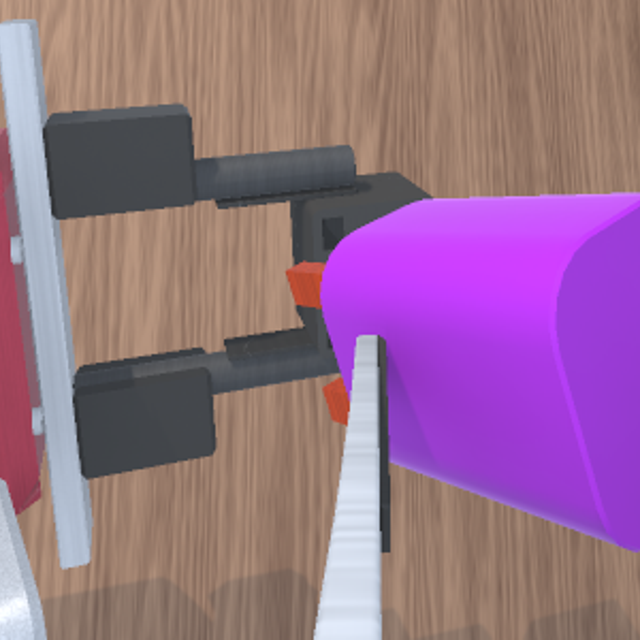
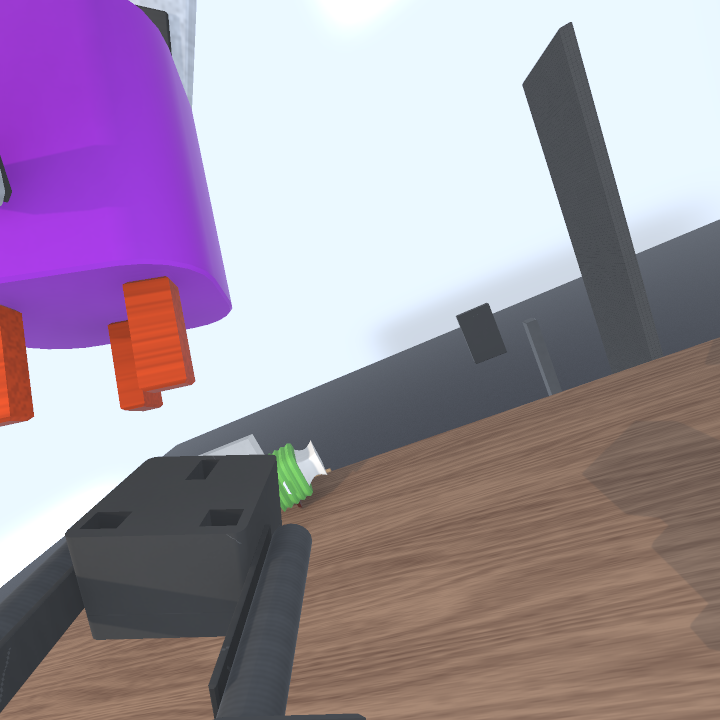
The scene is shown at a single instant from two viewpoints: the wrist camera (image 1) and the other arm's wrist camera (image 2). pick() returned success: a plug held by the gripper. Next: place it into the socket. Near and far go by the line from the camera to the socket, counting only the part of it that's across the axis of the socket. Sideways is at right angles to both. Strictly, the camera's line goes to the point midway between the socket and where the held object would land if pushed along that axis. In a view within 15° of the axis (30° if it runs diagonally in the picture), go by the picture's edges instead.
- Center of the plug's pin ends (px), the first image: (357, 317)
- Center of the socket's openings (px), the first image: (378, 277)
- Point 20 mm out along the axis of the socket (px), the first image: (409, 313)
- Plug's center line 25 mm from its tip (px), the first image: (449, 332)
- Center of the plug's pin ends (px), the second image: (122, 407)
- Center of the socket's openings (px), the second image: (188, 488)
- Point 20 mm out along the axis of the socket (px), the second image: (174, 402)
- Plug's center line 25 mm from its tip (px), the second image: (101, 270)
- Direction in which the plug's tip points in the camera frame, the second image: [0.24, 0.96, -0.13]
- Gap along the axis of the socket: 23.4 mm
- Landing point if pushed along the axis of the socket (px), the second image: (146, 525)
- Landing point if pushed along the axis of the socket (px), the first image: (326, 274)
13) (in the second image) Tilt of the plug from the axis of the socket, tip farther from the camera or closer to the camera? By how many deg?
25.0° closer
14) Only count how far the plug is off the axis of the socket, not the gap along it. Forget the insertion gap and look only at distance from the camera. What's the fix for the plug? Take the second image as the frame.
Move it away from the camera.
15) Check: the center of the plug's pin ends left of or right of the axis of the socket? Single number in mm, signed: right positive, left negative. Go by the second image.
-8.2
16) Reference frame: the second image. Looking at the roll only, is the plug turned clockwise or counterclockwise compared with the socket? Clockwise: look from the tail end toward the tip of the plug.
Counterclockwise
